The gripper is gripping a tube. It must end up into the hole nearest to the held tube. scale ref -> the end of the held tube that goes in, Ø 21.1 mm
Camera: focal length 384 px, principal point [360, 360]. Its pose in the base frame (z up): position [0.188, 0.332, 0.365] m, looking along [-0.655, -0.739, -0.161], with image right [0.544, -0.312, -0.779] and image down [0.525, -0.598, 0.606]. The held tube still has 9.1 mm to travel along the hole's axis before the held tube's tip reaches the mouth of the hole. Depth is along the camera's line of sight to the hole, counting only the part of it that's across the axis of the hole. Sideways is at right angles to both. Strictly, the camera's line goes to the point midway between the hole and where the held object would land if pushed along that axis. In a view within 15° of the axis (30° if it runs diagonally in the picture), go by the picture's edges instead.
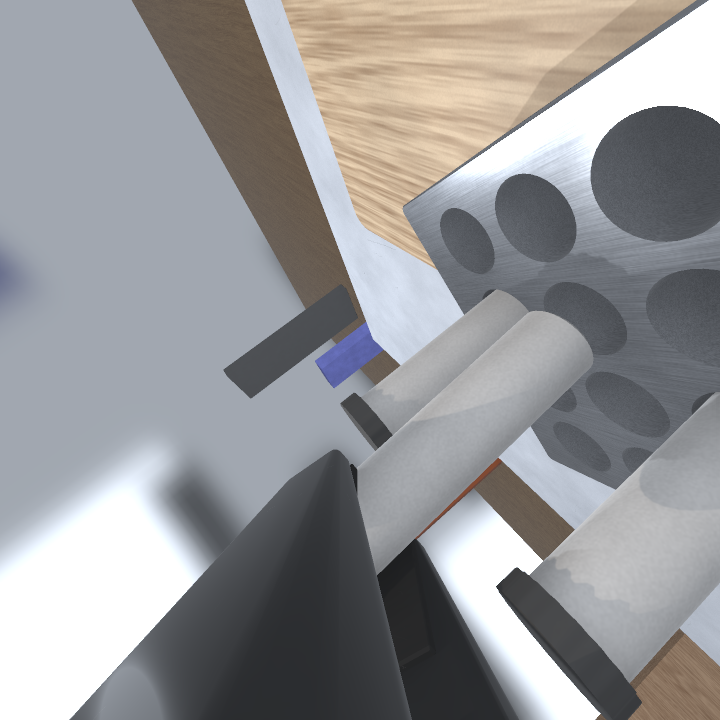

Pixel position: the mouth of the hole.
[581, 319]
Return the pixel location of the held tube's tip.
[558, 339]
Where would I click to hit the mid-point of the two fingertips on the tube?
[358, 515]
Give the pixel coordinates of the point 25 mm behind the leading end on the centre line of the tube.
[492, 400]
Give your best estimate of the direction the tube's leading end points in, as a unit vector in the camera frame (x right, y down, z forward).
[0.75, -0.64, 0.15]
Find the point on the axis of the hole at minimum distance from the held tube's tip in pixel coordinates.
[558, 339]
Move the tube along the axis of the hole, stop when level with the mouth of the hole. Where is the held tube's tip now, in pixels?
[581, 319]
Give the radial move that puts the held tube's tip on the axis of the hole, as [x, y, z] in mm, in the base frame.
[0.1, 0.1, 0.0]
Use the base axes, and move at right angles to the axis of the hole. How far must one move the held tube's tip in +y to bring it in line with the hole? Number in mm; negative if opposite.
0.1
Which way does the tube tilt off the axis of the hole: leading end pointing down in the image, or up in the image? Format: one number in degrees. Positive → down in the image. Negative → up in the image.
-2
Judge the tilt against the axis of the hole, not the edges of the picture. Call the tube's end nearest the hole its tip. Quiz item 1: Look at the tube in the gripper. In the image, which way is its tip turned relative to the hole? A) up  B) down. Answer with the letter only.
A
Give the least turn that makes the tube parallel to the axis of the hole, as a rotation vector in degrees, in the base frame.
[-2, -2, 0]
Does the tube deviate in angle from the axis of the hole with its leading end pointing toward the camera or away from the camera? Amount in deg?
toward, 1°
